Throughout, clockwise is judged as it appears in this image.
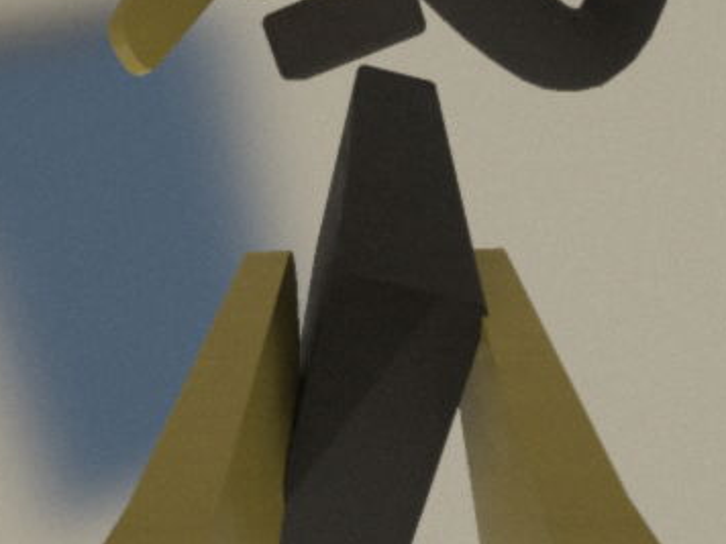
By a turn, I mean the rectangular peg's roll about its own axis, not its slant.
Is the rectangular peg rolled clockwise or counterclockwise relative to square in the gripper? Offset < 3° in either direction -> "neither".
clockwise

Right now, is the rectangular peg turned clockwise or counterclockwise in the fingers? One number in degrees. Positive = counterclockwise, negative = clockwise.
-14.4
